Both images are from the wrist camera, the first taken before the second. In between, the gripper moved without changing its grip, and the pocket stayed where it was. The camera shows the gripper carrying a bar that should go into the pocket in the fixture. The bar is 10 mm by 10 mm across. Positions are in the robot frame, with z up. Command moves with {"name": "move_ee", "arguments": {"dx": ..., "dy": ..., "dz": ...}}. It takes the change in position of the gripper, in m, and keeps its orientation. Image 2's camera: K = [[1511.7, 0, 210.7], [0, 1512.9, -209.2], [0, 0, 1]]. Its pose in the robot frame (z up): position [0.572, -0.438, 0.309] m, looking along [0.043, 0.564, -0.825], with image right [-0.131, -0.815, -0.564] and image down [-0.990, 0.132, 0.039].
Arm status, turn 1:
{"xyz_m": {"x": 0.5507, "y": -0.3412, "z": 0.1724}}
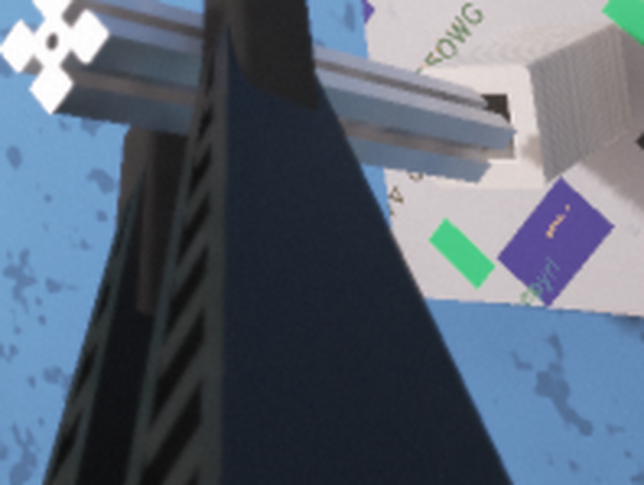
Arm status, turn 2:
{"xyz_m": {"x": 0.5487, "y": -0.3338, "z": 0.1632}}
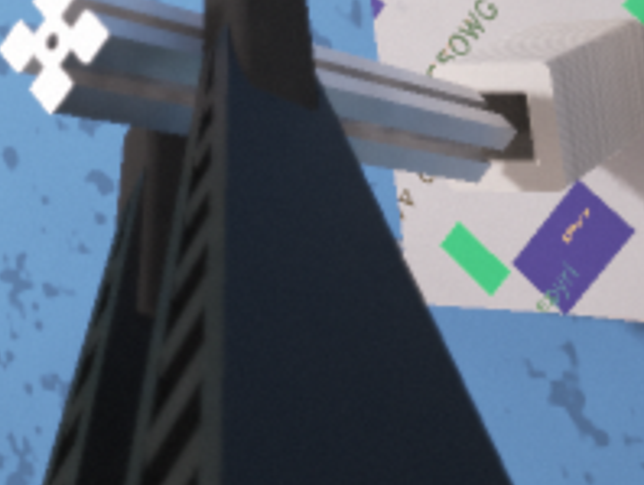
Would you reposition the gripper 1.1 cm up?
{"name": "move_ee", "arguments": {"dx": 0.0000, "dy": 0.0000, "dz": 0.0110}}
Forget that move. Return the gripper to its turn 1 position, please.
{"name": "move_ee", "arguments": {"dx": 0.0020, "dy": -0.0074, "dz": 0.0092}}
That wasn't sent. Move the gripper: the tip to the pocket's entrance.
{"name": "move_ee", "arguments": {"dx": 0.0000, "dy": -0.0015, "dz": -0.0050}}
